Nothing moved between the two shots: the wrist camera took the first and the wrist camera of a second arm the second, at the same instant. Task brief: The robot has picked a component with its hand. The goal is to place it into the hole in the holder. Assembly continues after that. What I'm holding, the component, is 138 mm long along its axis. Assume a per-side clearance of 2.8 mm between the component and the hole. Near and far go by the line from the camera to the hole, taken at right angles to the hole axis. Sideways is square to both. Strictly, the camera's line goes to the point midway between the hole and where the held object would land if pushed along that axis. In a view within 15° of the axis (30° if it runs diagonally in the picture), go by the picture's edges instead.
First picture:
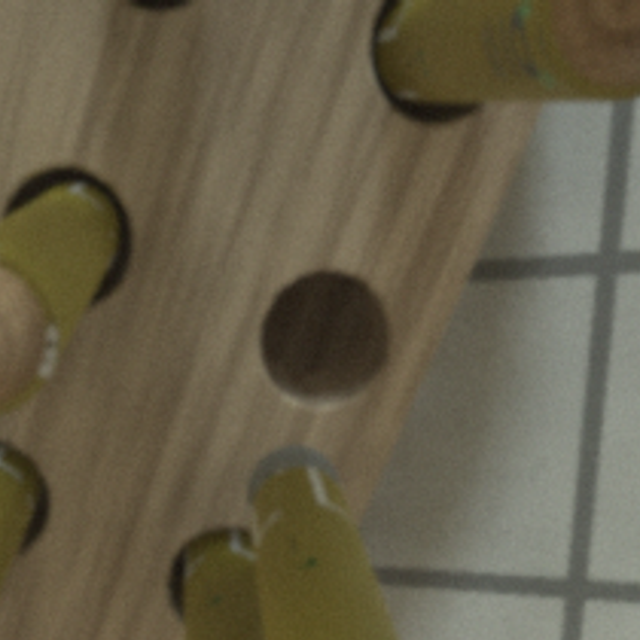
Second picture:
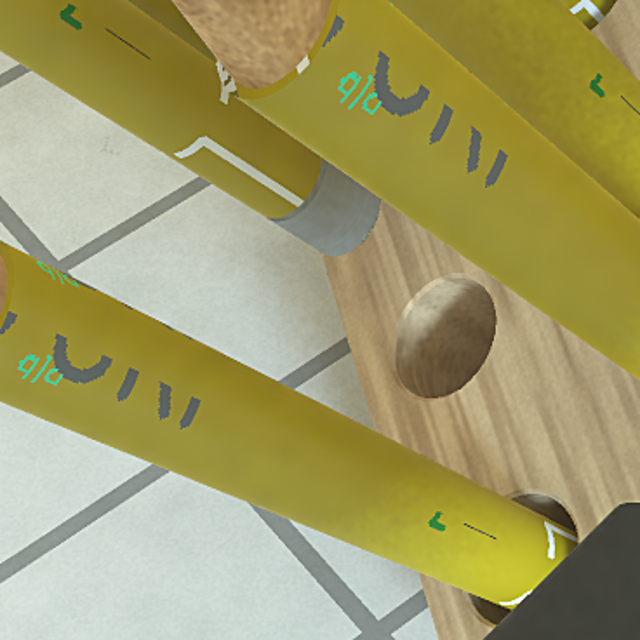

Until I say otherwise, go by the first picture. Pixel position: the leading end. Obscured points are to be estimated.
(292, 490)
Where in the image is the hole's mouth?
(324, 340)
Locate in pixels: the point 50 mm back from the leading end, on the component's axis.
(320, 601)
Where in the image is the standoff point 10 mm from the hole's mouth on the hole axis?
(330, 352)
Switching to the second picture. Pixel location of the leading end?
(350, 216)
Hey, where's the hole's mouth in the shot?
(442, 336)
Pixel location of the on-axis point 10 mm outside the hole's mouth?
(399, 310)
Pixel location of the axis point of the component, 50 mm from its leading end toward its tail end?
(83, 37)
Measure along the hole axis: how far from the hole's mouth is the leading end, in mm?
11.5 mm
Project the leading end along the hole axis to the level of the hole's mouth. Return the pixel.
(398, 249)
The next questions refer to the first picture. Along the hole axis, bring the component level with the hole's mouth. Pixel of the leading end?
(288, 471)
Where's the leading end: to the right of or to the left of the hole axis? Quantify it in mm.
left, 4.5 mm
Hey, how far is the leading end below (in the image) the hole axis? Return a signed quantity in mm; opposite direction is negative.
+19.5
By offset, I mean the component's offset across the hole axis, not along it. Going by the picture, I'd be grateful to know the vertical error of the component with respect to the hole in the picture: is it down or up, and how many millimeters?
Down, 19.5 mm
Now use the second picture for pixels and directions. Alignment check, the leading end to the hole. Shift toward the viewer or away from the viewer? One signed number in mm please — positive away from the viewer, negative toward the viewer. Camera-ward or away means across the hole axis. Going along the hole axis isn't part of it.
-18.5
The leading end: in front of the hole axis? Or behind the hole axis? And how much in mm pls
behind, 18.5 mm
